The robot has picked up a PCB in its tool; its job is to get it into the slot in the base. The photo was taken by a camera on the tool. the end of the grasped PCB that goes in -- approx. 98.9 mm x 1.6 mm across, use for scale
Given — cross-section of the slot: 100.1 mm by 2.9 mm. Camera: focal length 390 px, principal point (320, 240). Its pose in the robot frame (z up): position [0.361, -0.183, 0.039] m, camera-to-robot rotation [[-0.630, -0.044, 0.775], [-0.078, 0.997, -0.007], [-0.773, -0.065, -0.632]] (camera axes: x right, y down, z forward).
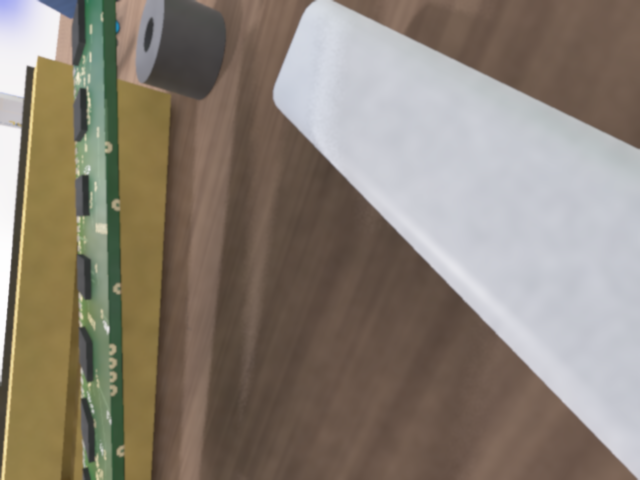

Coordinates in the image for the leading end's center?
(82, 268)

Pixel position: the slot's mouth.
(80, 289)

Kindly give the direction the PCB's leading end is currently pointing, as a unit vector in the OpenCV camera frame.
[-0.60, -0.04, 0.80]

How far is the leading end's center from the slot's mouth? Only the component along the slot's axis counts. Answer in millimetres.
Hard to tell from nearly end-on: about 17 to 30 mm. A look from the side would settle it.

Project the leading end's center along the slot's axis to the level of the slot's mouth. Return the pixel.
(68, 267)

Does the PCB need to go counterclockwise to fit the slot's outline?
No

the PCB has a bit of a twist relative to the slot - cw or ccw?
ccw

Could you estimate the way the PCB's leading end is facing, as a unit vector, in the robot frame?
[1.00, 0.00, -0.04]

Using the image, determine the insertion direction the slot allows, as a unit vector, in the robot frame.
[1.00, 0.09, 0.00]

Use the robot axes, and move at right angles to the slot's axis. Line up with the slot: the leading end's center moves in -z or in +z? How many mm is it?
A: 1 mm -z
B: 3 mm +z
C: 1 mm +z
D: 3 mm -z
D

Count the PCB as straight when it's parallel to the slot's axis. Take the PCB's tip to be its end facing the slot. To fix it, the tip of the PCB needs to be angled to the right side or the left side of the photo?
It needs to be angled to the left side.

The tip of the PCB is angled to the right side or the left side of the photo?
It is angled to the right side.

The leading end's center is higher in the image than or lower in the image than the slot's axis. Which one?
higher

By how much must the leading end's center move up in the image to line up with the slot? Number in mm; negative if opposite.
-6

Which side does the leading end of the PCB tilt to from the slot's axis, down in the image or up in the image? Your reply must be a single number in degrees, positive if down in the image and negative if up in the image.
-5.2

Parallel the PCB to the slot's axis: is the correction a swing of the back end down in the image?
no

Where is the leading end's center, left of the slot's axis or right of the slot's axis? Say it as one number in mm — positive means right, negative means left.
-3

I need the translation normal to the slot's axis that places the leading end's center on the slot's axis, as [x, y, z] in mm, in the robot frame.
[-0.5, 5.7, -3.0]

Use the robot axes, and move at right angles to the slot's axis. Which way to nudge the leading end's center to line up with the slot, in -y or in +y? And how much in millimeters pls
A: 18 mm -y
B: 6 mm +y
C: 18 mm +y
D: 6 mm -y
B

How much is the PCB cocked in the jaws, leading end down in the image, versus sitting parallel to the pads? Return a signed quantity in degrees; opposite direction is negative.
-5.0
